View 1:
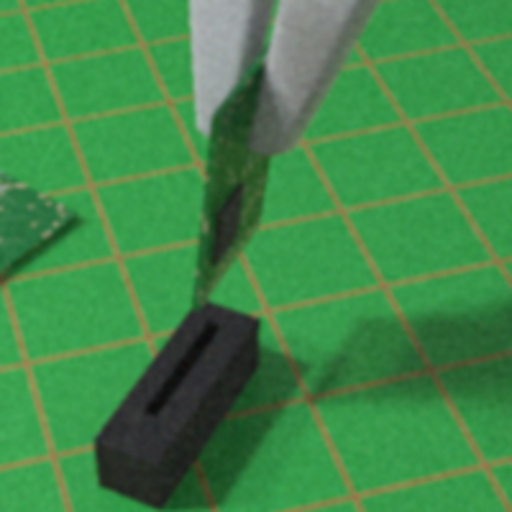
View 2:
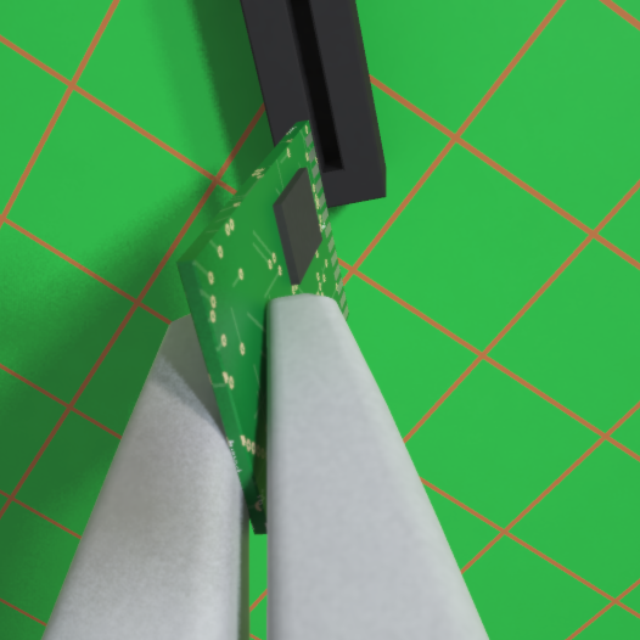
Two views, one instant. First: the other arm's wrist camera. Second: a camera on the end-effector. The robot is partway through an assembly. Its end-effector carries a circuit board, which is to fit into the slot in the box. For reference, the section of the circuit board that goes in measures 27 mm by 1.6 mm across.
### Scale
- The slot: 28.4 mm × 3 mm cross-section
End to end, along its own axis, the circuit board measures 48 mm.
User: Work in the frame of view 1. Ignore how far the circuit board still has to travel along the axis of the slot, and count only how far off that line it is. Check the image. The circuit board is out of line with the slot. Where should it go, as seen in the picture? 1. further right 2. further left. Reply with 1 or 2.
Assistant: 2
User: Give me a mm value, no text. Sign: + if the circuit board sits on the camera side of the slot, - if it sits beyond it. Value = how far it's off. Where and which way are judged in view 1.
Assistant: -14.6
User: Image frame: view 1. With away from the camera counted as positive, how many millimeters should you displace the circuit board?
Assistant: -14.6 mm
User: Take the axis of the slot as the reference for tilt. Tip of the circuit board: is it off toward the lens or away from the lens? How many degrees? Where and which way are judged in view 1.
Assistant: Away from the lens, 4°
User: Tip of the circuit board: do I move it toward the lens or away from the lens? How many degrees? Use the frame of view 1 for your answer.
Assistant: Toward the lens, 4°
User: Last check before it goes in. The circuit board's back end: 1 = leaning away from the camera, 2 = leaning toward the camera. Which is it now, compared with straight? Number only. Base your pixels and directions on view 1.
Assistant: 2
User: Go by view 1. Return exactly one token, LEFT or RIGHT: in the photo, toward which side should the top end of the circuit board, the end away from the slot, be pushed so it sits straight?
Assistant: LEFT
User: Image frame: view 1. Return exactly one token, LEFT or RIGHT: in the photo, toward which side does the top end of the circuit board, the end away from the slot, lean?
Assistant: RIGHT
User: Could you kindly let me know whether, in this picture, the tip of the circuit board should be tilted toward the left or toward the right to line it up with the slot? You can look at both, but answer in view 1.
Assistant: The tip should be tilted toward the right.
